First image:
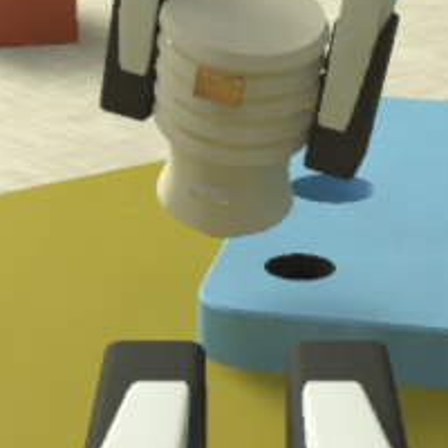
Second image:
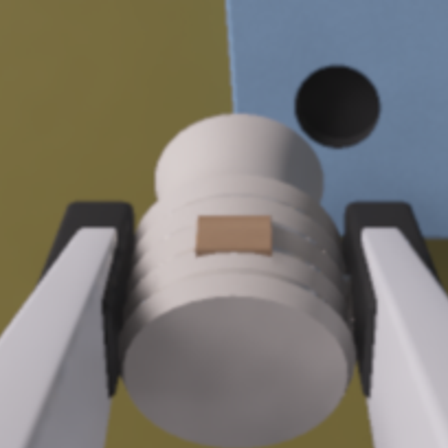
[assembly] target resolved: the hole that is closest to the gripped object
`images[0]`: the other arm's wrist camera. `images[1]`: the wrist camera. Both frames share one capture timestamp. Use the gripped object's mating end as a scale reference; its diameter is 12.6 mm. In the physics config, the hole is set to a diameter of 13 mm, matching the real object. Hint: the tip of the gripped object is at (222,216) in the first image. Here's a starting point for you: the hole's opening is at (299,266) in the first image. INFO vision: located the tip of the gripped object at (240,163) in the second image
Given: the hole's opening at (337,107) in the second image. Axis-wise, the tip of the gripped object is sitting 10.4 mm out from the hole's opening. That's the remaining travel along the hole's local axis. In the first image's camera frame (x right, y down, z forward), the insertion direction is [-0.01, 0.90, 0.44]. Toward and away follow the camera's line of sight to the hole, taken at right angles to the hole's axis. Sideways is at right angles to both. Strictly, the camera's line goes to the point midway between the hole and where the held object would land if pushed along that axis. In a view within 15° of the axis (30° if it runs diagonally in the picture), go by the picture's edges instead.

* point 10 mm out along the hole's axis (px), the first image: (301,214)
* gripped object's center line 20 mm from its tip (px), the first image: (233,122)
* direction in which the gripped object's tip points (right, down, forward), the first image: [-0.10, 0.71, 0.70]
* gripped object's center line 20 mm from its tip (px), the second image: (238,253)
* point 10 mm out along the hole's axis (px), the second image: (330,126)
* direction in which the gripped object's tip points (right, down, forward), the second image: [0.01, -0.62, 0.79]
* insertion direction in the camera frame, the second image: [0.19, -0.37, 0.91]
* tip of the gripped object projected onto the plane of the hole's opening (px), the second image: (252,142)
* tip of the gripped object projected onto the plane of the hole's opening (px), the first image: (222,271)
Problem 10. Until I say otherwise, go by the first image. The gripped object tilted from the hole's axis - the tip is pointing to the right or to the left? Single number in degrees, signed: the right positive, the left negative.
-5
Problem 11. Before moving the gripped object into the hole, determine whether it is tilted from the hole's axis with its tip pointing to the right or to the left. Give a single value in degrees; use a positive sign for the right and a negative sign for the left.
-5
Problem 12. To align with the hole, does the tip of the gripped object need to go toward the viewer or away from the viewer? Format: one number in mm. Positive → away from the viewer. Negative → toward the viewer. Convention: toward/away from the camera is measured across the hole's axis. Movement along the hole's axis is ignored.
3
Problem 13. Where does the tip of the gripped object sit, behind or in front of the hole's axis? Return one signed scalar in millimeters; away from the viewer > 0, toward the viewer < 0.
-3
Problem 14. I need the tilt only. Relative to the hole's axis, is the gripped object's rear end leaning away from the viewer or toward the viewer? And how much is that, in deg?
toward, 18°
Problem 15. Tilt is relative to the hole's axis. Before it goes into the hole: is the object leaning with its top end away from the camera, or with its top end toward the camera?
toward
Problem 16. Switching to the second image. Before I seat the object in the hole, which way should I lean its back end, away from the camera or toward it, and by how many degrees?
Toward the camera, by 11 degrees.
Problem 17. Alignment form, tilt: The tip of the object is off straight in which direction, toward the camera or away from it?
The tip is off straight by 11° toward the camera.
